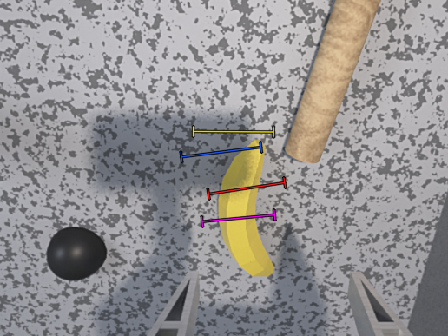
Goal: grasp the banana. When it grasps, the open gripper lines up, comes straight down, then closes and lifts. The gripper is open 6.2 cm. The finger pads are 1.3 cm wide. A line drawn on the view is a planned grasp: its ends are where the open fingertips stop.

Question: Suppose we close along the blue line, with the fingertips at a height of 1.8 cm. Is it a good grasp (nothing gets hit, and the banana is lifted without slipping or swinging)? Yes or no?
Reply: No
